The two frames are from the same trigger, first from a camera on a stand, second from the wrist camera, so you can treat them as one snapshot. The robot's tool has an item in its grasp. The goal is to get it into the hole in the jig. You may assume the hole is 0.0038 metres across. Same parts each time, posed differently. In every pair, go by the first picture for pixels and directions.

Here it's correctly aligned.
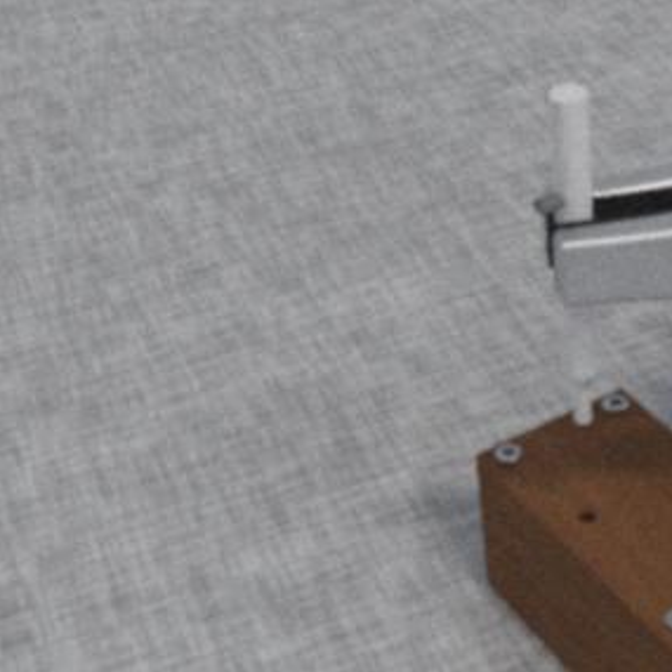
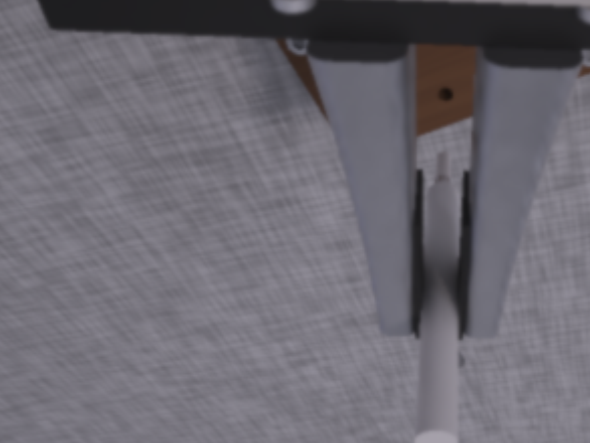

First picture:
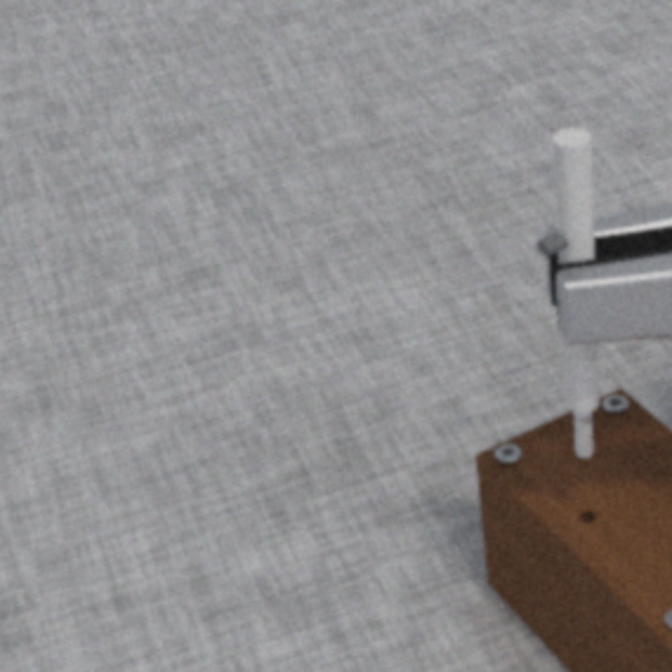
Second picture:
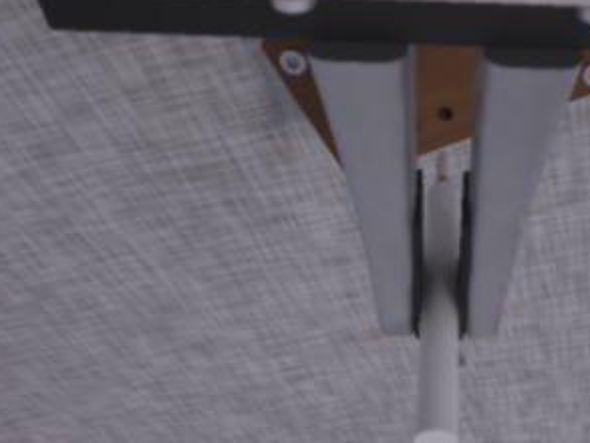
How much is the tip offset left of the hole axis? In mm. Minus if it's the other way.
0.0
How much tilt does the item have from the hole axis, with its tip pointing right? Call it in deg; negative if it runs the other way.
0
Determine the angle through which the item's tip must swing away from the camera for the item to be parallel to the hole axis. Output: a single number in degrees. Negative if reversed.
0
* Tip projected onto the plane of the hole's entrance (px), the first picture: (587, 516)
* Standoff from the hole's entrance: 18.0 mm

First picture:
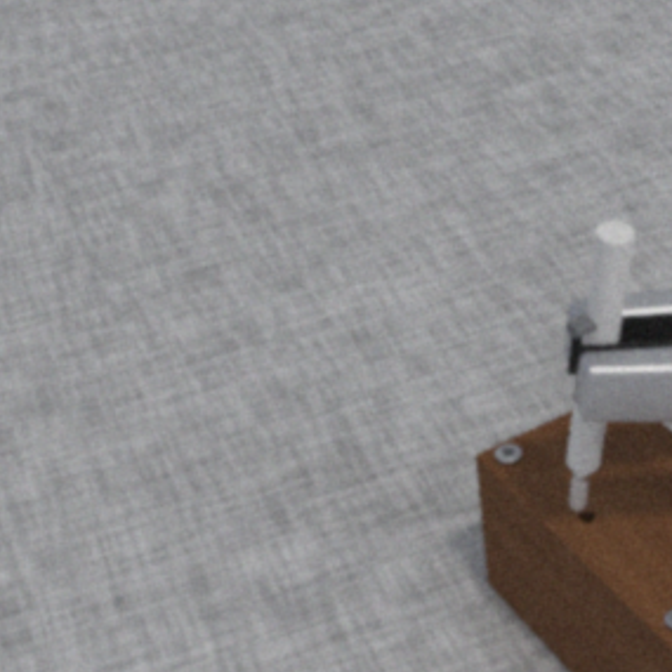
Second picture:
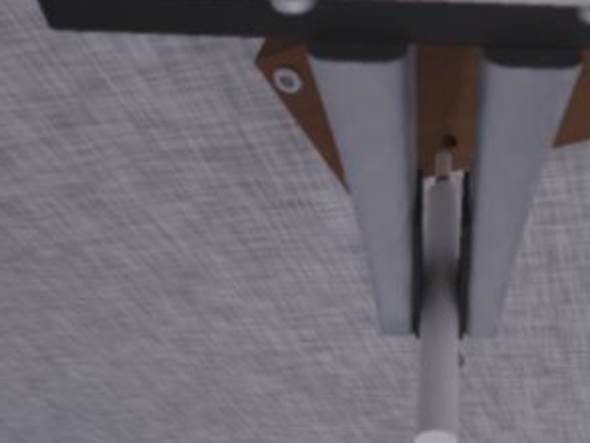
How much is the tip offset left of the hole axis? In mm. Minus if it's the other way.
2.0
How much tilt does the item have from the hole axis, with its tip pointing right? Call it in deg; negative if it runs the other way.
-7
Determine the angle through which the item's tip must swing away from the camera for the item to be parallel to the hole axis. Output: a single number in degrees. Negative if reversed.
-6
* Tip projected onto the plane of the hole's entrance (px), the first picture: (577, 515)
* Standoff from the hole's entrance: 3.2 mm

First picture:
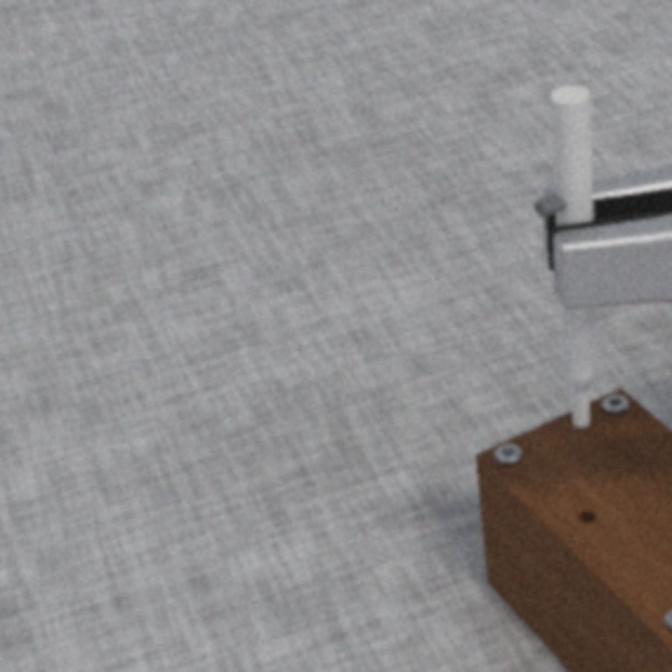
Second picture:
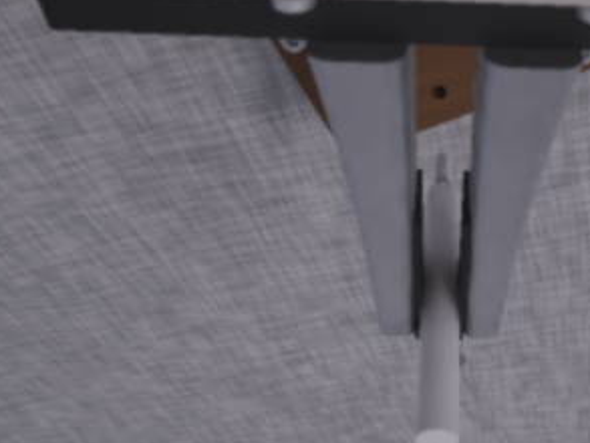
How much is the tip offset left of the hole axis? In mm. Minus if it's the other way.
0.3
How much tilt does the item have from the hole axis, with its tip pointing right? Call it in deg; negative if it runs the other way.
-1
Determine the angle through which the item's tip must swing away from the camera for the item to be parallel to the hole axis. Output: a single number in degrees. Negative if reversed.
0
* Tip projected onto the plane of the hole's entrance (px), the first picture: (585, 521)
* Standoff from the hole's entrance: 27.5 mm
